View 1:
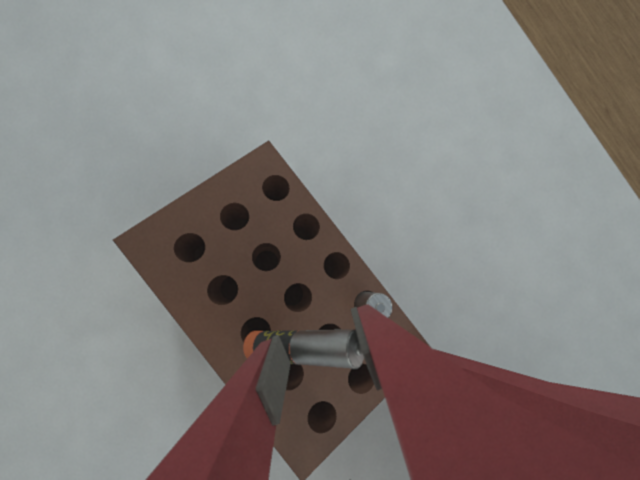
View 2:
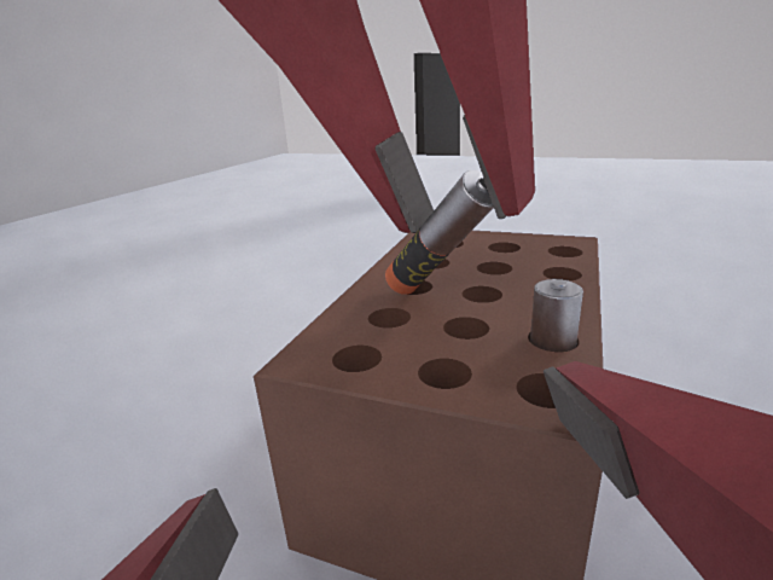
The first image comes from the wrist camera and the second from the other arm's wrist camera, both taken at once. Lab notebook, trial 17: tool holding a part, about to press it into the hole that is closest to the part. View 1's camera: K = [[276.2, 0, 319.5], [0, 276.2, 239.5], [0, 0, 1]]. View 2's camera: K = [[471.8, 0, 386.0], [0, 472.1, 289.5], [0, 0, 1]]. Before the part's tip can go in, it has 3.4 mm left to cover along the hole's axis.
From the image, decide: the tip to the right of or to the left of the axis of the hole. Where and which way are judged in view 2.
left
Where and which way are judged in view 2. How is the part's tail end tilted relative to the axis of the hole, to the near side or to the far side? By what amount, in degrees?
near side, 36°
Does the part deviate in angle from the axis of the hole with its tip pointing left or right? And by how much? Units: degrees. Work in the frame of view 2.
left, 27°
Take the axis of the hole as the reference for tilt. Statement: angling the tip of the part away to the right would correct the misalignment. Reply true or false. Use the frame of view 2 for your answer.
true
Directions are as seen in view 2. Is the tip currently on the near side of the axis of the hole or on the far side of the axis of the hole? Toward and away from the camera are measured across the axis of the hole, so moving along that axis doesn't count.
near side
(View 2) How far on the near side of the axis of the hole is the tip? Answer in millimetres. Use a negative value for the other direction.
1.9
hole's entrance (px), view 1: (255, 332)
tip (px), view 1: (254, 345)
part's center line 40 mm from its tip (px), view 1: (344, 348)
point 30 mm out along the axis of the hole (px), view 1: (251, 351)
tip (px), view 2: (400, 279)
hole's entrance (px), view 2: (413, 286)
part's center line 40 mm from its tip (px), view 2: (472, 197)
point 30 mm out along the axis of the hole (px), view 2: (410, 189)
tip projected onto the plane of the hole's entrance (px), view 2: (401, 289)
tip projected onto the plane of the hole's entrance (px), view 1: (254, 343)
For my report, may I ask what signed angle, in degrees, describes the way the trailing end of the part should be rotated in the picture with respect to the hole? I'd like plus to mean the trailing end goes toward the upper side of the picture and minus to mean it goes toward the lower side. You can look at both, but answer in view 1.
-6°
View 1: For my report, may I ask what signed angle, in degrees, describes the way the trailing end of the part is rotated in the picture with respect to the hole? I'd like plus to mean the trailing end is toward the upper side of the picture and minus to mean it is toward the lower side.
+6°
